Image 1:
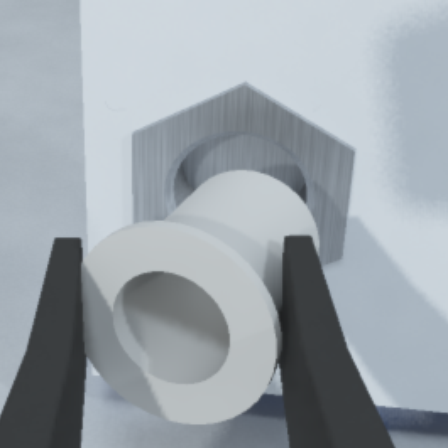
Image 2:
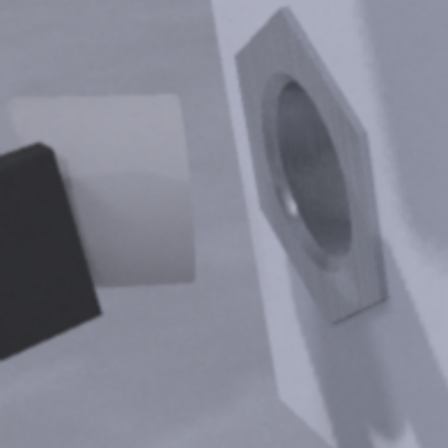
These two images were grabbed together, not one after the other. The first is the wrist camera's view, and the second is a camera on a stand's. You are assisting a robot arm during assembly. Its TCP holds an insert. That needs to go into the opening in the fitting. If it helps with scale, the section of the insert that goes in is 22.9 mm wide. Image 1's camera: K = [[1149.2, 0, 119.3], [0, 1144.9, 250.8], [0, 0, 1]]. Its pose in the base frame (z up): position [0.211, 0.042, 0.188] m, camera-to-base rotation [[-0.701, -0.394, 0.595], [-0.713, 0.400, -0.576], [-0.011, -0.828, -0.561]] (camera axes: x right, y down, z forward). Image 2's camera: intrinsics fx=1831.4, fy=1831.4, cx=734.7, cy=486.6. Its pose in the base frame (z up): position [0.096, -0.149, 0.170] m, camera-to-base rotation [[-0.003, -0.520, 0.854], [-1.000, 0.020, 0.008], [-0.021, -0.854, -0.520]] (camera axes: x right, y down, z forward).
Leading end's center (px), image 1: x=250, y=236
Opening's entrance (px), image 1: x=238, y=197
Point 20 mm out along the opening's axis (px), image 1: x=227, y=262
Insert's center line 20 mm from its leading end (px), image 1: x=202, y=291
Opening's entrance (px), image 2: x=305, y=174
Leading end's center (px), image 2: x=184, y=189
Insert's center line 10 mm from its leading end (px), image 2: x=98, y=193
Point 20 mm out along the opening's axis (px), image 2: x=155, y=212
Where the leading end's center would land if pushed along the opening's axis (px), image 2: x=311, y=157
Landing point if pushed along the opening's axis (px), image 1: x=258, y=183
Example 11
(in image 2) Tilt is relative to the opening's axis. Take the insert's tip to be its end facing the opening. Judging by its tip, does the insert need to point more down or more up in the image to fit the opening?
up
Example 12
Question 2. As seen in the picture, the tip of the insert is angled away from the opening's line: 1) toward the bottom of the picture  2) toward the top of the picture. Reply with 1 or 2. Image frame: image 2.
1
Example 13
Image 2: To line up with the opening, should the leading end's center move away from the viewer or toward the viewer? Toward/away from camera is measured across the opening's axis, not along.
Away
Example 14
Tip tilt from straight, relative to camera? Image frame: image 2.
13° toward the camera.
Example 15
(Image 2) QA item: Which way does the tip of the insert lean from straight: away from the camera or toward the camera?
The tip leans 13° toward the camera.
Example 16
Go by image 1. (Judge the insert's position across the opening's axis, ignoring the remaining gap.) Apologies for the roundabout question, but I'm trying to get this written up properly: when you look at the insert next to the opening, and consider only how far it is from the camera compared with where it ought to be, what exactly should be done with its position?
Move it farther from the camera
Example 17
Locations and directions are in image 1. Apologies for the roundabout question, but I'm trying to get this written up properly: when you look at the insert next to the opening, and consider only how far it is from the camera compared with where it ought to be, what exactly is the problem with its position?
It's too close to the camera
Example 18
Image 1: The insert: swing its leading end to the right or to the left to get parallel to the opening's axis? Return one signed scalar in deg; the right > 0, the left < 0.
-16
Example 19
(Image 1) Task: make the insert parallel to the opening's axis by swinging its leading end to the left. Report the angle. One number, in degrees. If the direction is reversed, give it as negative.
16
